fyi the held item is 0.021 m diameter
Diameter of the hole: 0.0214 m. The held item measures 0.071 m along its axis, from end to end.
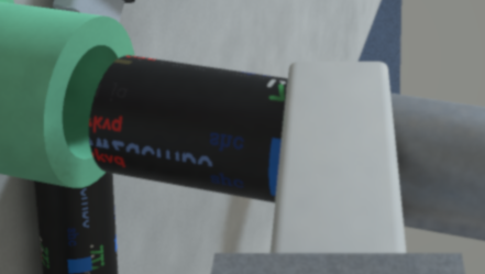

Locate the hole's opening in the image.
[95, 101]

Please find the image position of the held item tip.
[118, 113]

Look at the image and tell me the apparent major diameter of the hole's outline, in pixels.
116

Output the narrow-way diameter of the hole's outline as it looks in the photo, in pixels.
58

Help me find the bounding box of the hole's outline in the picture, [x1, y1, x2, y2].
[62, 44, 123, 158]

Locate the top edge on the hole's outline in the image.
[106, 45]

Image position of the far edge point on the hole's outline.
[121, 106]

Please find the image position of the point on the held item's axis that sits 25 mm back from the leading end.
[252, 135]

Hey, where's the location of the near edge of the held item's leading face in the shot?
[89, 108]

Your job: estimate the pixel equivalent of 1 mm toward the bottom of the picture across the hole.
5.4

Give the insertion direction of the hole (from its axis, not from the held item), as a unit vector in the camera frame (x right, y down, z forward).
[-0.97, -0.13, 0.21]

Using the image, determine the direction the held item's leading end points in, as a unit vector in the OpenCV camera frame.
[-0.97, -0.13, 0.21]

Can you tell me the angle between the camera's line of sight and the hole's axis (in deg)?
61.0

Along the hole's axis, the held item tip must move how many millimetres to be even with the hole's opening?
8 mm

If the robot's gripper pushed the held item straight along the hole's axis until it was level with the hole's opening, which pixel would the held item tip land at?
[78, 106]

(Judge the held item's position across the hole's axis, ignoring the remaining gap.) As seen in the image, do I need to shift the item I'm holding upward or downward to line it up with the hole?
upward

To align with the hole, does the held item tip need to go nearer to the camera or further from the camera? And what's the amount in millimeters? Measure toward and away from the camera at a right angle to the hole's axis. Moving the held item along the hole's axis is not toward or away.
5 mm further

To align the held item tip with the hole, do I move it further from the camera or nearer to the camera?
further

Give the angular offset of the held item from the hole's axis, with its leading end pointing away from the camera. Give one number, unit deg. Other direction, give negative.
0.0
